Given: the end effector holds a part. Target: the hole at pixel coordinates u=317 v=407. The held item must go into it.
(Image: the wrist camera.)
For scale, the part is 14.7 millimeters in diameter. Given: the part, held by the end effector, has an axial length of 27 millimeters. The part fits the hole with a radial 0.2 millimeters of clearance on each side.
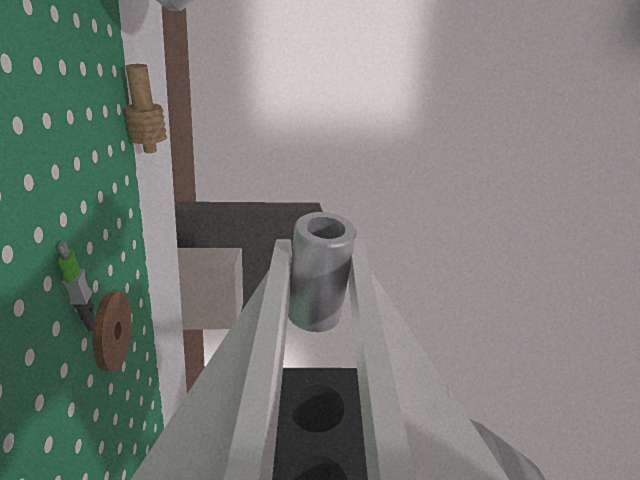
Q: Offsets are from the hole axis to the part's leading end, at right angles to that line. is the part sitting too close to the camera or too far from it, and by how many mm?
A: too far from the camera, 12.4 mm
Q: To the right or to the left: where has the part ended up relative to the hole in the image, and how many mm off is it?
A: To the left, 0.8 mm
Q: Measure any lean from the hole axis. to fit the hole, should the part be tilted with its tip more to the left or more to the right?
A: right
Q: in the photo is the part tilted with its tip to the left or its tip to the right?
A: left
